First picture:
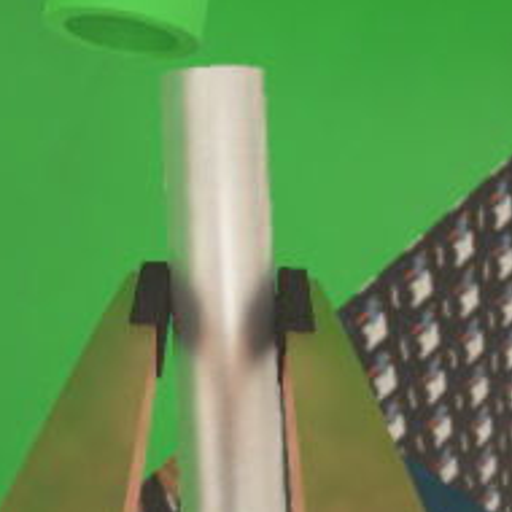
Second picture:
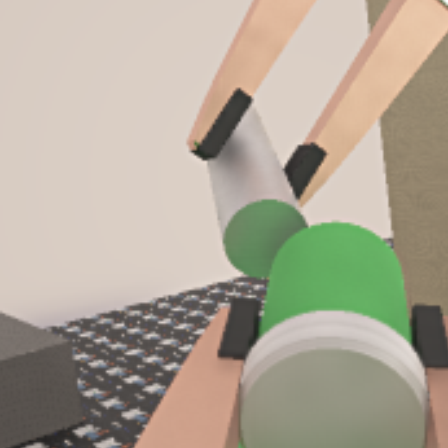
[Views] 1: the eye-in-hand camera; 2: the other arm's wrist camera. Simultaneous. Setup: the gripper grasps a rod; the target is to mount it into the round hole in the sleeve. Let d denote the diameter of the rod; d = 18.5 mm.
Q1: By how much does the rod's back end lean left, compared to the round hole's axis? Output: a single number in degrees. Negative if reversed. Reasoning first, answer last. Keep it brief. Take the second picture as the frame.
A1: Tip at (266,239)
50 mm back along its center line: (241,159)
If it were straight, that would be at (284,161)
The difference has a component of 42.6 px left
At about 3.68 px/mm, that's 42.6 / 3.68 = 11.6 mm
Its back end leans asin(11.6 / 50) = 13° that way, so its tip points right
Final answer: 13

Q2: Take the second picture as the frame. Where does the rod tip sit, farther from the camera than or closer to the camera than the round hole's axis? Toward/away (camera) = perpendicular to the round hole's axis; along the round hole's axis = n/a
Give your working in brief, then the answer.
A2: The second picture: tip at (266,239), round hole at (336,282)
The first picture: tip at (211,73), round hole at (122,35)
Let g be the gap along the axis, d the offset away from the second picture's camera, and s the offset to the right in the second picture
s ≈ -15.6 mm
In the second picture it looks 8.5 mm out along the axis: 0.47 g - 0.88 d - 0.09 s = 8.5
In the first picture it looks 3.9 mm out along the axis: 0.96 g + 0.26 d - 0.11 s = 3.9
Solving: g = 3.9 mm, d = -6.0 mm
Final answer: Closer
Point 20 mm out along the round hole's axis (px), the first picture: (103,145)
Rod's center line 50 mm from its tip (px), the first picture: (225,354)
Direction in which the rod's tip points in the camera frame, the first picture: [-0.05, -1.00, 0.02]
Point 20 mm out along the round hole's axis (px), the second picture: (337,241)
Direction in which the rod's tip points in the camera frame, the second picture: [0.15, 0.36, -0.92]
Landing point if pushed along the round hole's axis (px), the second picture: (264,247)
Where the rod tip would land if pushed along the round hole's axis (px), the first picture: (214,52)

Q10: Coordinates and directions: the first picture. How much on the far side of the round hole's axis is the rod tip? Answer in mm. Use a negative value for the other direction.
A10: 1.4

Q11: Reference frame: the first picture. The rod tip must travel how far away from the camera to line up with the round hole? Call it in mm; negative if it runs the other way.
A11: -1.4
